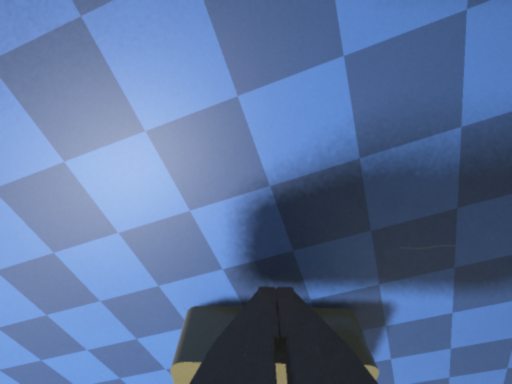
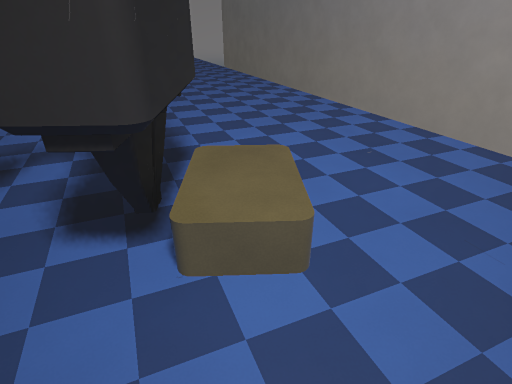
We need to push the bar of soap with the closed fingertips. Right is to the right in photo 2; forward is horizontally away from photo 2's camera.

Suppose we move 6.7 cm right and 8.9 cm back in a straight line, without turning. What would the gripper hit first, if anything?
The bar of soap
